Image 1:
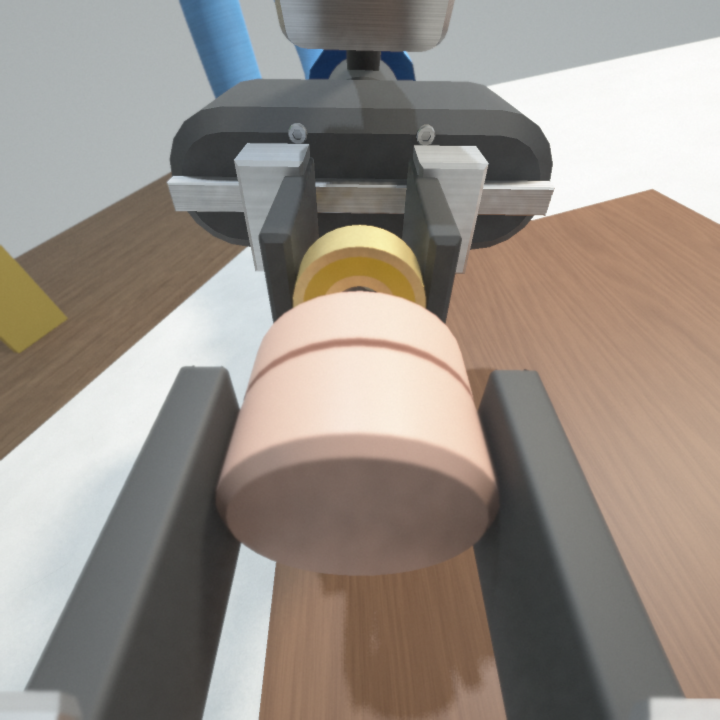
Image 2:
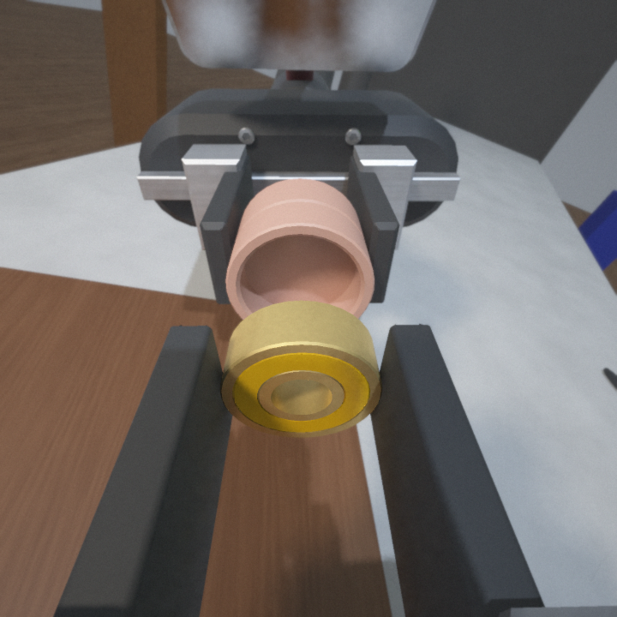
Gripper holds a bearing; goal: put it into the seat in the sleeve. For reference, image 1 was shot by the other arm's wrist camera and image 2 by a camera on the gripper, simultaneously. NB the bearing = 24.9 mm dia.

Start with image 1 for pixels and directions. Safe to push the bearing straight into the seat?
Yes. It's lined up and straight, so slide it straight in.
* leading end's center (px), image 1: [359, 307]
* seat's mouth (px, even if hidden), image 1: [359, 376]
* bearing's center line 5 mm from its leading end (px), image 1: [359, 292]
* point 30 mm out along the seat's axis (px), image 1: [360, 274]
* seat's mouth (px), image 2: [300, 291]
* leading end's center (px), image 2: [301, 355]
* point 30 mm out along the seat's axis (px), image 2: [300, 418]
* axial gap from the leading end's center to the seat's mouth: 18.0 mm
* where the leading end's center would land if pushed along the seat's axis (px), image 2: [301, 291]
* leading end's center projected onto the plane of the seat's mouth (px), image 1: [358, 375]
